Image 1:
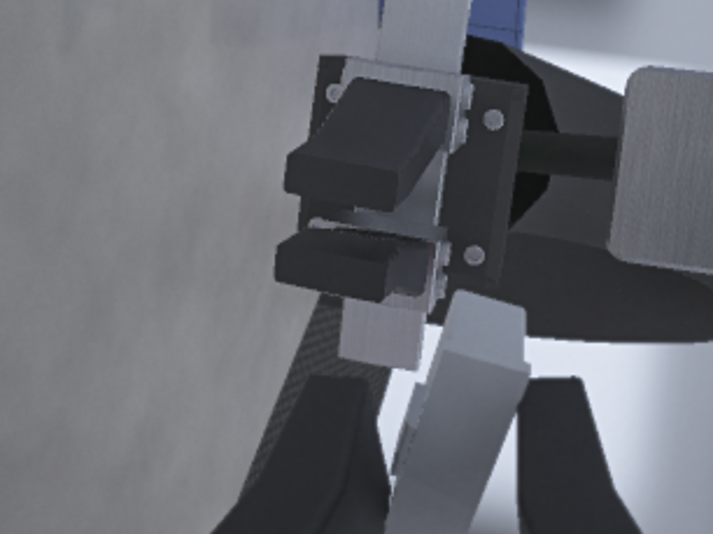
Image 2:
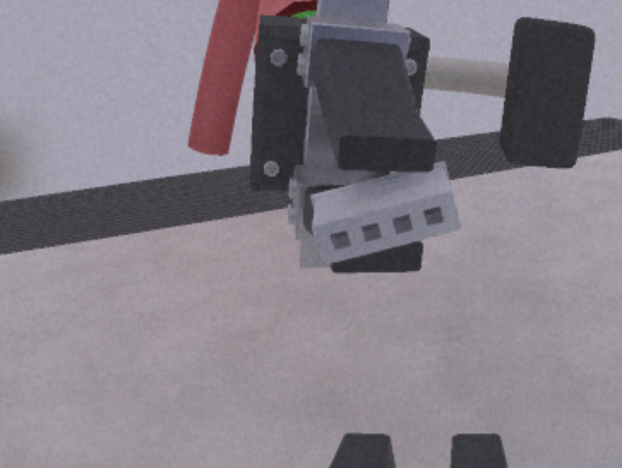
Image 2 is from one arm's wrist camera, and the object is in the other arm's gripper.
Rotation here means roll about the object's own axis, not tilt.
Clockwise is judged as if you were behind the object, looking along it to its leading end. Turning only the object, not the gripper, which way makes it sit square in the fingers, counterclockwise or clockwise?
counterclockwise
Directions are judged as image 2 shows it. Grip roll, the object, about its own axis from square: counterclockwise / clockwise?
counterclockwise
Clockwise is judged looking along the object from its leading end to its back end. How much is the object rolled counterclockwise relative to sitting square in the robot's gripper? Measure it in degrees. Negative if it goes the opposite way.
20
